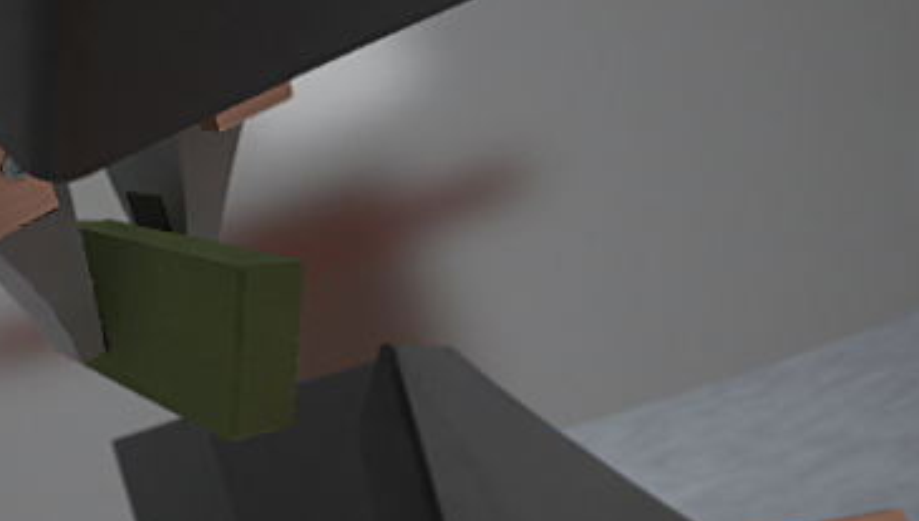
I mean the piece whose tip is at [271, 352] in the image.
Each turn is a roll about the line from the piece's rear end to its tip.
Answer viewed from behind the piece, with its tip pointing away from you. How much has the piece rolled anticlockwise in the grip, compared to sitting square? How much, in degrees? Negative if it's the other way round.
+22
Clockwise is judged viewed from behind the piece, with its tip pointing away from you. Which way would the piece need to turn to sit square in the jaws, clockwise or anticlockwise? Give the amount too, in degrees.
clockwise, 22 degrees
